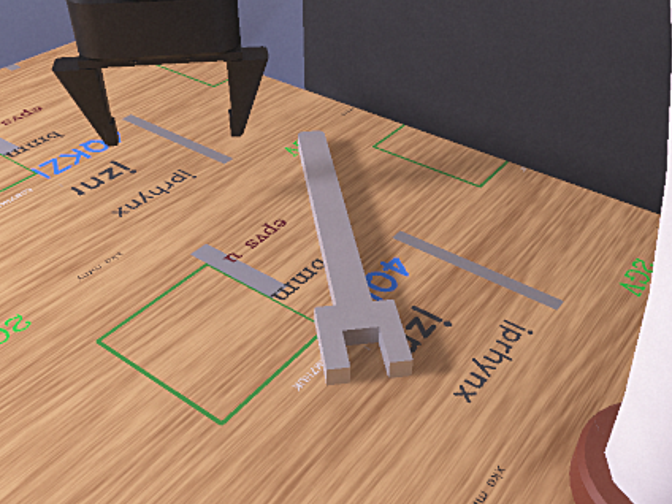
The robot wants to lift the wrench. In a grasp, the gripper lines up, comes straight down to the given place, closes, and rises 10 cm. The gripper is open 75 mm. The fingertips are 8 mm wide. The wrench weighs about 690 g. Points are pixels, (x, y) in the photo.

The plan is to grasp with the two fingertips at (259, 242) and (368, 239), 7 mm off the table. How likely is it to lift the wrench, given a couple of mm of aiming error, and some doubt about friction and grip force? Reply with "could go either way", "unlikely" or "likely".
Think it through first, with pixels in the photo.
Way in: clear.
The fingers overlap it by 6 mm from their tips.
Width at the pads: 23 mm
Once gripped, the pads press on it head-on.
Weight: about 690 g
Center of mass: (336, 242), 2 mm horizontally from the middle of where it's gripped
The pads can hold that.
Answer: likely
